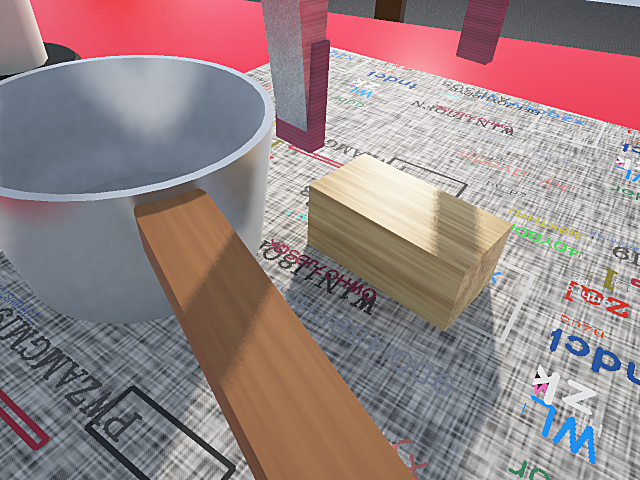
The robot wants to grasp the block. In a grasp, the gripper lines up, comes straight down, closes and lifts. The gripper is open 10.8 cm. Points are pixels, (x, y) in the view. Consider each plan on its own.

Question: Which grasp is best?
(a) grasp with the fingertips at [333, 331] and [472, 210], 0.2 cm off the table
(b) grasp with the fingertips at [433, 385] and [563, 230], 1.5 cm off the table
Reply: (a)

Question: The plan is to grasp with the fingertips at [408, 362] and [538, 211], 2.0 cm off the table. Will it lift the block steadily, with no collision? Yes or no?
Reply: Yes

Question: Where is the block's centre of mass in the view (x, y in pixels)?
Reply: [400, 234]

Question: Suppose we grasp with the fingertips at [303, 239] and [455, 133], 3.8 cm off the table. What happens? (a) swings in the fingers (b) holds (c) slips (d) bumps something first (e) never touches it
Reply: e

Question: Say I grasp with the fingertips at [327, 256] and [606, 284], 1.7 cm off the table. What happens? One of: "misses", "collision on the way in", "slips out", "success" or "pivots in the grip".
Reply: slips out

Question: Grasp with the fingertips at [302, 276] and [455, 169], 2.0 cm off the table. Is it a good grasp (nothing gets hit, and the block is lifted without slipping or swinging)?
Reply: Yes
